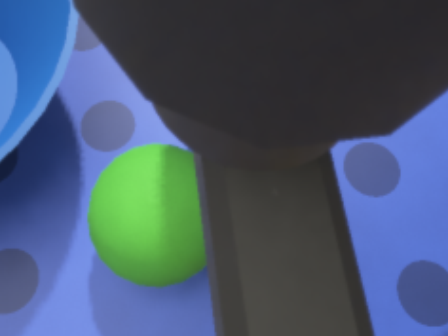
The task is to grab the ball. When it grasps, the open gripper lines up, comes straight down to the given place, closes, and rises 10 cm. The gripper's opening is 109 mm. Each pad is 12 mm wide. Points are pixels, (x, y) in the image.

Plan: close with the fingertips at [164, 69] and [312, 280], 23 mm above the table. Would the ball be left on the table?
Yes
